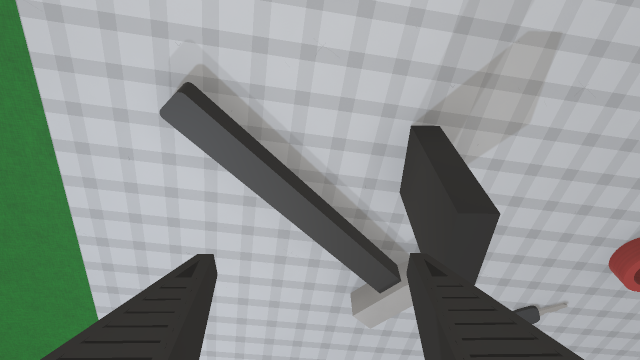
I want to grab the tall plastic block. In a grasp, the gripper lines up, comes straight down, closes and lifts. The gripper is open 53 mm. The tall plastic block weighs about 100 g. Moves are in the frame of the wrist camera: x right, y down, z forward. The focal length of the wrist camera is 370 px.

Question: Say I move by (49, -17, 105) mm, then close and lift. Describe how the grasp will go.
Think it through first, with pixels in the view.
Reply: Open fingertips: (355, 191) and (450, 191)
Their height above the table: 65 mm
Way in: a finger hits the tall plastic block at (469, 236).
Answer: A finger hits the tall plastic block on the way in.

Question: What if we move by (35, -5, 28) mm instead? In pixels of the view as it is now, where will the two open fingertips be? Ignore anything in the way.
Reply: (337, 231) and (487, 231)

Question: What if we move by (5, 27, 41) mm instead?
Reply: (258, 310) and (396, 309)
